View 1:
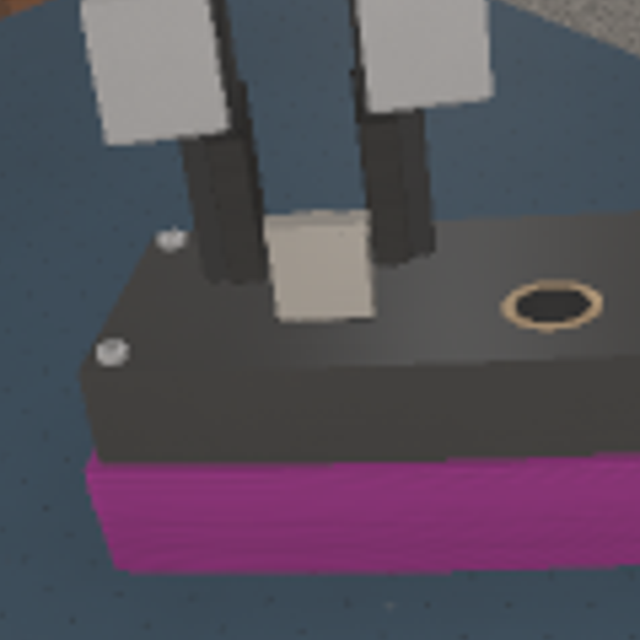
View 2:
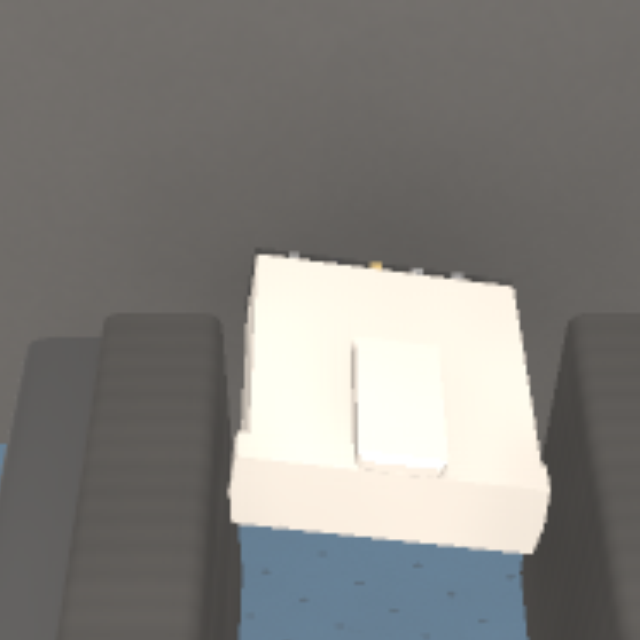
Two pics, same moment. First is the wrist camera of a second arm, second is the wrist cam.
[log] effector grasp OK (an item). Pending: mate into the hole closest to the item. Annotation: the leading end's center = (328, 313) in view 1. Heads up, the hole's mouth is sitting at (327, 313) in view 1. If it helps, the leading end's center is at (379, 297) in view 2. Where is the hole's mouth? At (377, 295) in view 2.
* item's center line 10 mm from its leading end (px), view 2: (384, 397)
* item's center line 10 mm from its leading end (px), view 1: (321, 265)
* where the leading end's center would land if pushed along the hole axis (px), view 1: (328, 313)
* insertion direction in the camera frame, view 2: [-0.01, -0.71, 0.70]
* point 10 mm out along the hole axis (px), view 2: (383, 395)
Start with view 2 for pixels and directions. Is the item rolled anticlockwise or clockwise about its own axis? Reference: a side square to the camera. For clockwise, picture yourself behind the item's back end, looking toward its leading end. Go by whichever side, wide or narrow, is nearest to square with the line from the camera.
clockwise
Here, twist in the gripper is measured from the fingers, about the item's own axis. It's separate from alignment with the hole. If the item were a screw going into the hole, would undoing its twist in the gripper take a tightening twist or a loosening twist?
It would take a loosening twist of 10 degrees.
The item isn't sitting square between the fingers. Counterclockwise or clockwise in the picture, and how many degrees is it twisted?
Clockwise, 10°
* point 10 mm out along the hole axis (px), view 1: (321, 266)
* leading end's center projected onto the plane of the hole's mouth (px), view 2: (378, 296)
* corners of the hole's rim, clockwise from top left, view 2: (254, 247), (513, 280), (492, 341), (244, 310)
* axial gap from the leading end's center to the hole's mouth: 0.2 mm
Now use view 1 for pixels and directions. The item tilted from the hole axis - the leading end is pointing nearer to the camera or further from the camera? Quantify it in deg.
0 degrees
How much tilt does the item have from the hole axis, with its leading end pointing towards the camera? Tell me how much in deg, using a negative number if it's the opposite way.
0
